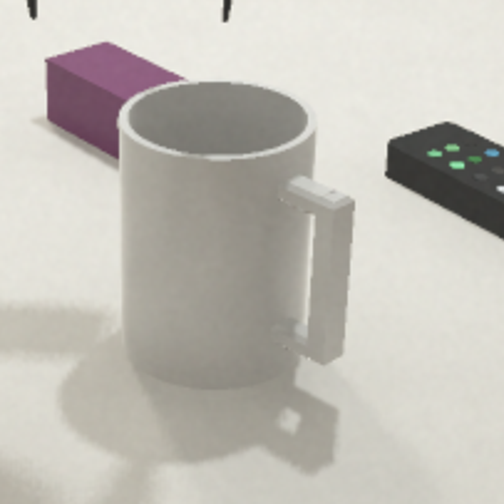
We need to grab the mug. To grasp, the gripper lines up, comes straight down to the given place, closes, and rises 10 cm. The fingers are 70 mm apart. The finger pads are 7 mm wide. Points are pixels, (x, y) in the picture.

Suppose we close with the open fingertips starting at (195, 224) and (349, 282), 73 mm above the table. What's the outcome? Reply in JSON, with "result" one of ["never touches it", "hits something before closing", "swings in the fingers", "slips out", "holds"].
{"result": "hits something before closing"}
